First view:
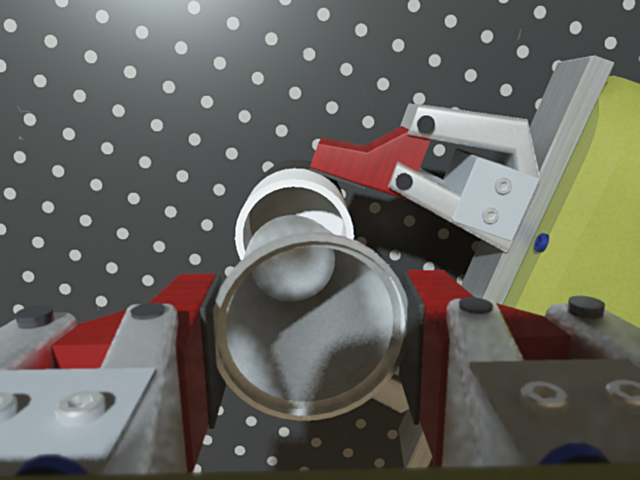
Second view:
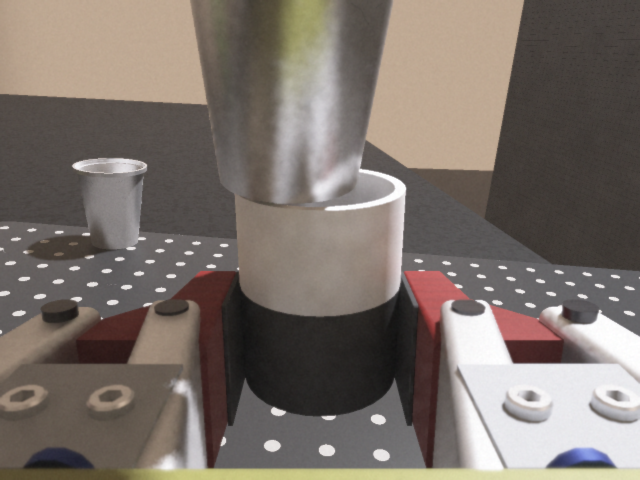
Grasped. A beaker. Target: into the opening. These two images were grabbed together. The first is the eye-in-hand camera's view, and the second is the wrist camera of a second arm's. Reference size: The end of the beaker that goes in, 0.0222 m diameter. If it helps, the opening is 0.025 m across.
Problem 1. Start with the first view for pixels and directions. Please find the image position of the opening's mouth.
(294, 237)
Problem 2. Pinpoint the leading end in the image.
(292, 260)
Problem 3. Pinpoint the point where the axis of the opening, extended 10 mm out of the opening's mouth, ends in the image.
(293, 250)
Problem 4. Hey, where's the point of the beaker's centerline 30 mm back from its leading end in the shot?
(306, 309)
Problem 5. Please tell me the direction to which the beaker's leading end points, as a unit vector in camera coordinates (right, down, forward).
[-0.14, -0.27, 0.95]
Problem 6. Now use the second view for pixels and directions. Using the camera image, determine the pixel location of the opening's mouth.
(319, 185)
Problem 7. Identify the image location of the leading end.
(288, 177)
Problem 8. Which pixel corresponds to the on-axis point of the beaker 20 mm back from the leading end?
(291, 48)
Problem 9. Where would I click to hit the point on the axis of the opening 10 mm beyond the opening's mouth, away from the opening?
(319, 124)
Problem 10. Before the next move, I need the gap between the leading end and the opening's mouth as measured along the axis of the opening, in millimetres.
1.6 mm
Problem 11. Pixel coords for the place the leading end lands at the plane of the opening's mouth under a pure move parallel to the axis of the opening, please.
(289, 187)
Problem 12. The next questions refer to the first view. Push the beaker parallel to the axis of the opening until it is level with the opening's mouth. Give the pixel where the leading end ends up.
(292, 258)
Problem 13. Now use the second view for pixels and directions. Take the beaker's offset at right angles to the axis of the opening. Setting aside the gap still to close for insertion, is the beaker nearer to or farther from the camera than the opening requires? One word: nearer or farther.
nearer
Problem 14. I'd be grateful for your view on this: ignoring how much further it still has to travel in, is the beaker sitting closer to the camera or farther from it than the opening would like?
closer
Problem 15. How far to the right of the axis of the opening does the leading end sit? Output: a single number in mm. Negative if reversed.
-5.1
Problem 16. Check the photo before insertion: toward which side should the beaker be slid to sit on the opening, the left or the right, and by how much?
The right, 5.1 mm
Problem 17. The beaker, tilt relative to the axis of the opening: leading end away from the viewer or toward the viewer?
away
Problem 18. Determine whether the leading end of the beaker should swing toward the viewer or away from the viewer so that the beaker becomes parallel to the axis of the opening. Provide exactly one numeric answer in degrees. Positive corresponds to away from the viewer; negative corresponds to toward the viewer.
-6
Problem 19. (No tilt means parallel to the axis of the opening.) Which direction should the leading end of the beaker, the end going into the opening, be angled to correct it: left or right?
right
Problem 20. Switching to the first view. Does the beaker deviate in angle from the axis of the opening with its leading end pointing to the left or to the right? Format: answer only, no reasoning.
left
